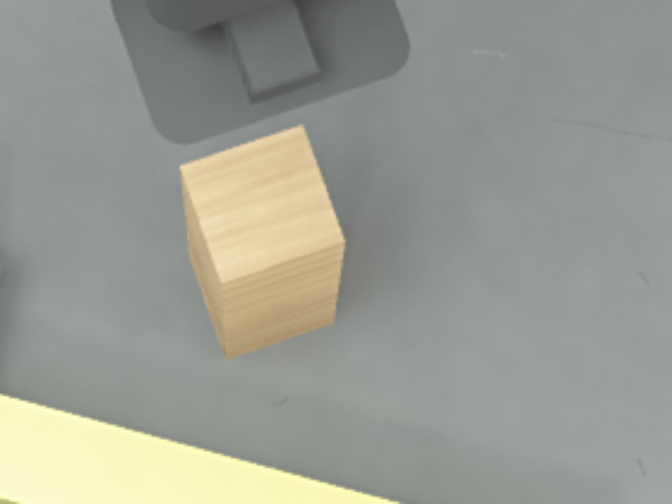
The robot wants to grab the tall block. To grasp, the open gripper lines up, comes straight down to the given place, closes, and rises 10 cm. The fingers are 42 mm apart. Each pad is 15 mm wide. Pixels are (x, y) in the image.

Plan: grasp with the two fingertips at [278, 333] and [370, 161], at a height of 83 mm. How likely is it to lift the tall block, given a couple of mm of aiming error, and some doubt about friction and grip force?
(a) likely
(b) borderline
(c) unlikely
c
